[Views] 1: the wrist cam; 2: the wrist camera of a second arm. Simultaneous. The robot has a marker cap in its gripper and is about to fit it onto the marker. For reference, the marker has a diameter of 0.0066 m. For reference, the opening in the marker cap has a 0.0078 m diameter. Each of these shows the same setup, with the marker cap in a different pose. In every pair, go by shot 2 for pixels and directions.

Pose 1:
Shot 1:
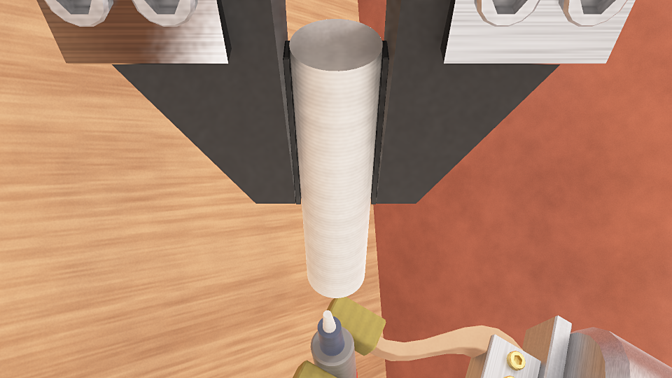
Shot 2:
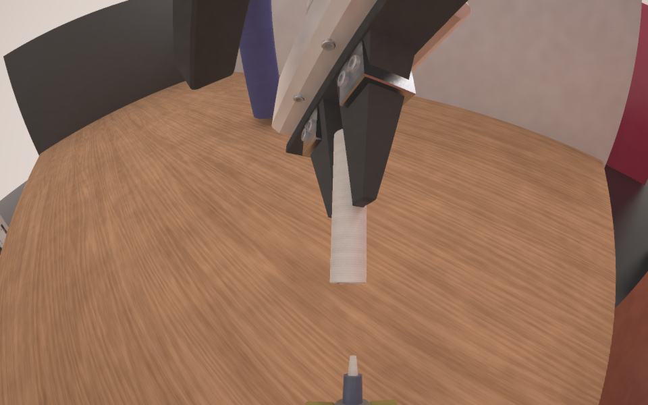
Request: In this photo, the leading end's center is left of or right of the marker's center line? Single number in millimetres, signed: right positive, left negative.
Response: -1.6

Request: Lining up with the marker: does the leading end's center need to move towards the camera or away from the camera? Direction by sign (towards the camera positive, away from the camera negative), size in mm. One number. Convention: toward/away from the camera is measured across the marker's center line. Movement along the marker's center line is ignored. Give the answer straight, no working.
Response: -4.9

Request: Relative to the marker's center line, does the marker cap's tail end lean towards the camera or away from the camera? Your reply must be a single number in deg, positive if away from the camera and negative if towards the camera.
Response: -3

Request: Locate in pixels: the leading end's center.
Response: (348, 283)

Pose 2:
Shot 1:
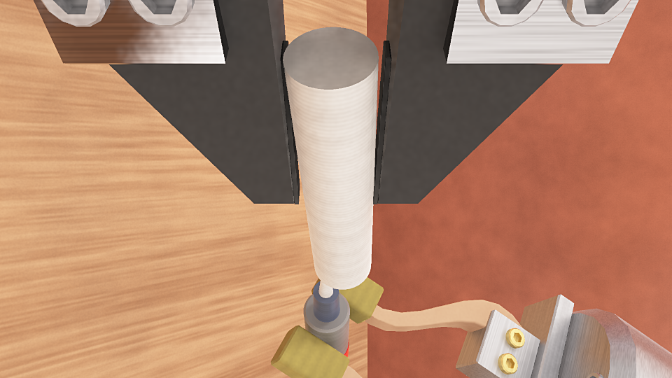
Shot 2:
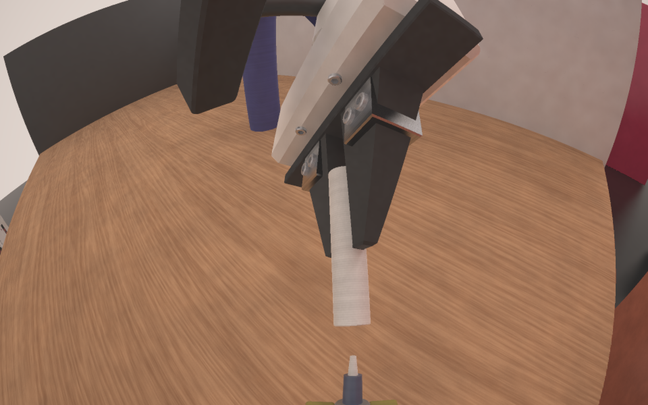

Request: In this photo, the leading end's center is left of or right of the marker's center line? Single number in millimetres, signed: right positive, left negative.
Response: -0.3

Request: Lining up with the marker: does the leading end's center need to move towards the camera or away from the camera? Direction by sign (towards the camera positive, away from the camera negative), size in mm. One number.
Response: -4.4

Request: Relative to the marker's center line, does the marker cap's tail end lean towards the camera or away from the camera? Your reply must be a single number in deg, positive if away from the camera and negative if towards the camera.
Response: 1

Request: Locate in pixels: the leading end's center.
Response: (352, 325)

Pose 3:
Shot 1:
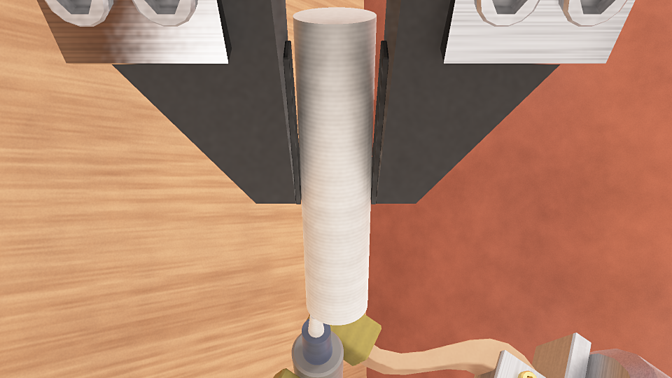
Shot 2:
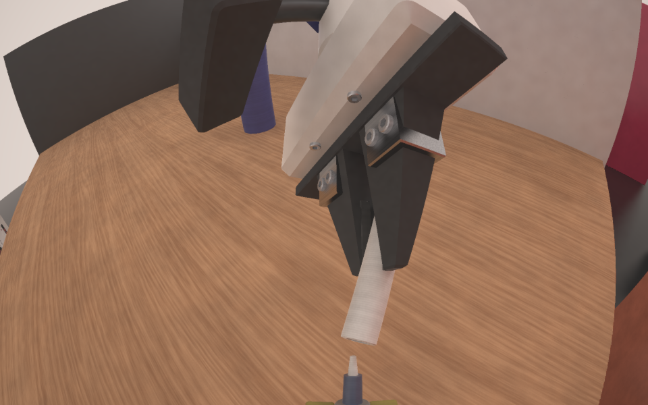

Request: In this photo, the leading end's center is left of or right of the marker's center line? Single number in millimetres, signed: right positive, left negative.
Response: 1.5

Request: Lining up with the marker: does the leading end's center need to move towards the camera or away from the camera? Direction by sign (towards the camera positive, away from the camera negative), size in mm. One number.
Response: -4.0

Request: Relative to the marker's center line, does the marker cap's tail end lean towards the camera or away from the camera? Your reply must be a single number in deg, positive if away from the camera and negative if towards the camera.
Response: 10

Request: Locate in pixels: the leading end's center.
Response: (358, 341)

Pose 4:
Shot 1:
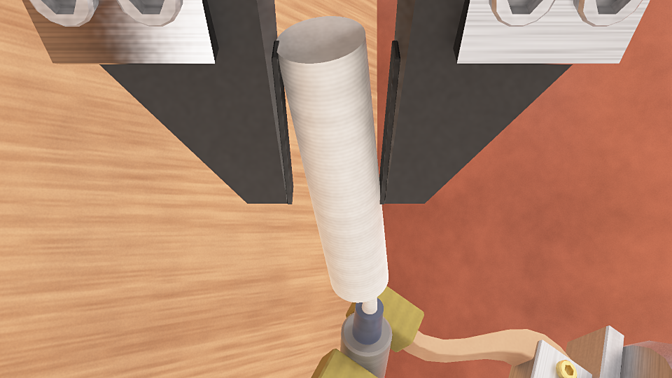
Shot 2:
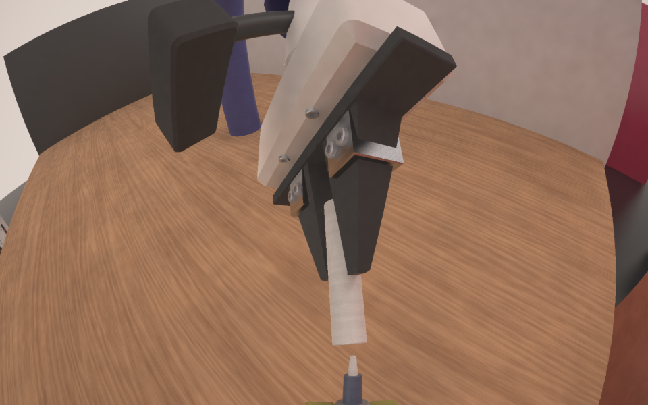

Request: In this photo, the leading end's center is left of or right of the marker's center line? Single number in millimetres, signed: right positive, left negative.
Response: -1.1

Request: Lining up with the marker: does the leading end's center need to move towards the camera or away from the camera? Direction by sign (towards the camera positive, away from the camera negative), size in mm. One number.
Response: 2.3

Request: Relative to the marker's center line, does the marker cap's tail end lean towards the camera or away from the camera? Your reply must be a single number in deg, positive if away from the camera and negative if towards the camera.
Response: 7

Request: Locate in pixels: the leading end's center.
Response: (349, 344)

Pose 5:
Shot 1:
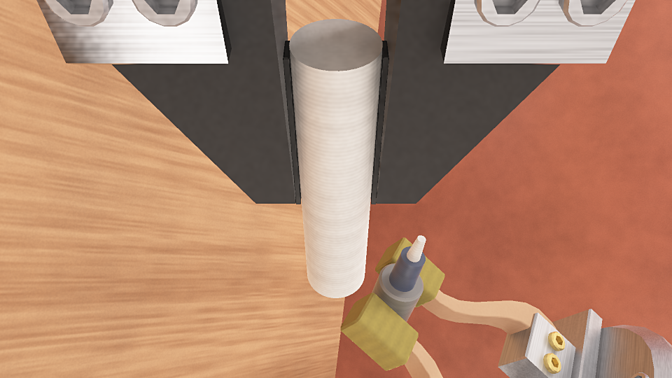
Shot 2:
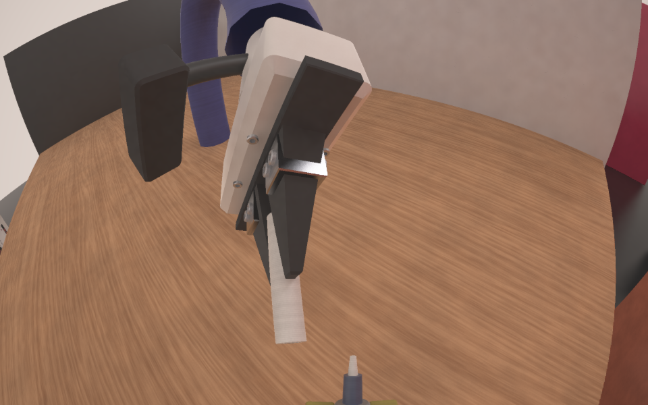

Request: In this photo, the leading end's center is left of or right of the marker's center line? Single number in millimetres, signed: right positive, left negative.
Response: -21.1

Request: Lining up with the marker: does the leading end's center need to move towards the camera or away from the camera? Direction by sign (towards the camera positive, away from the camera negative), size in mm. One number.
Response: 12.6

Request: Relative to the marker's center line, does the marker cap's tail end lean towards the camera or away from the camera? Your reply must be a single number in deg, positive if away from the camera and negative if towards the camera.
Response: 8

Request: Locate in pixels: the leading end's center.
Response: (291, 343)

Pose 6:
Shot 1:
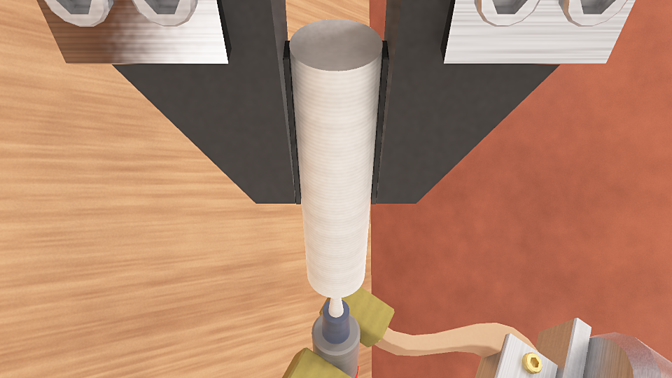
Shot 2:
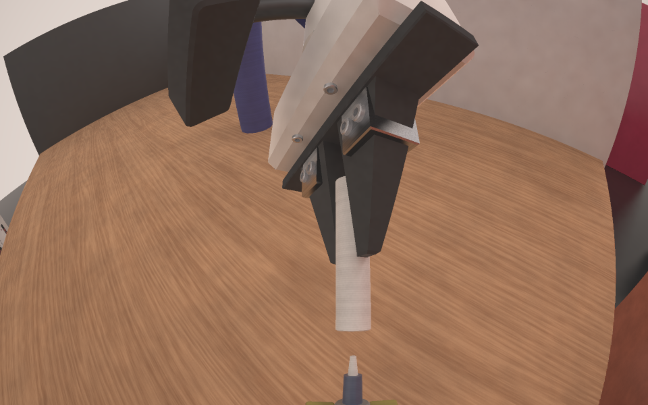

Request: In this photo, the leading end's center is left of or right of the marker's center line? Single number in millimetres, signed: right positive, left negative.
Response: 0.0

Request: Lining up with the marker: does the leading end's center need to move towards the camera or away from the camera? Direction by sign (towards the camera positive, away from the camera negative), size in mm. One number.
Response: 0.0

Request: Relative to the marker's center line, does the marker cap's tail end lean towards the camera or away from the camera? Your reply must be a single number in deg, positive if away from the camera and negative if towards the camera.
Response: 0

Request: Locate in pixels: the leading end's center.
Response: (353, 330)
